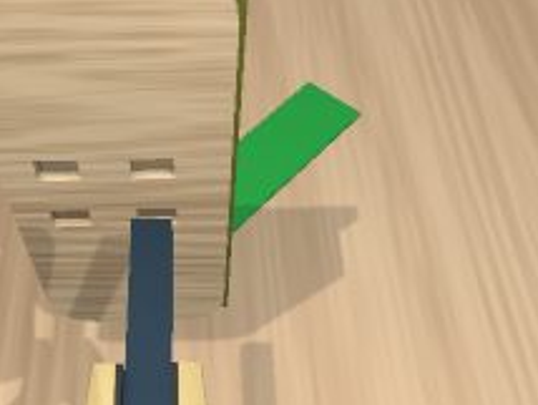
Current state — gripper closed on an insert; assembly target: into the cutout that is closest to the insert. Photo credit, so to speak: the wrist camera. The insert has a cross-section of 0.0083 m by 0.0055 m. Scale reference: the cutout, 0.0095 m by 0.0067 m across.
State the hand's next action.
It's lined up and straight, so slide it straight in.
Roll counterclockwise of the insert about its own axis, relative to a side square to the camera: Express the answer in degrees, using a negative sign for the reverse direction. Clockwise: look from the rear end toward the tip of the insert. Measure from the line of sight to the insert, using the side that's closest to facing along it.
+3.7
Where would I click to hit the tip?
(152, 225)
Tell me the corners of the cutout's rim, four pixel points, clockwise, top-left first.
(129, 159), (173, 158), (174, 178), (132, 179)
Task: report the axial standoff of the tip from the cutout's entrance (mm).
14.6
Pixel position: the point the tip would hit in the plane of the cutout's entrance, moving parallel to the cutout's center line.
(153, 169)
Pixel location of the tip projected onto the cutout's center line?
(151, 224)
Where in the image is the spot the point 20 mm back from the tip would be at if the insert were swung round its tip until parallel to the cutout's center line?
(150, 311)
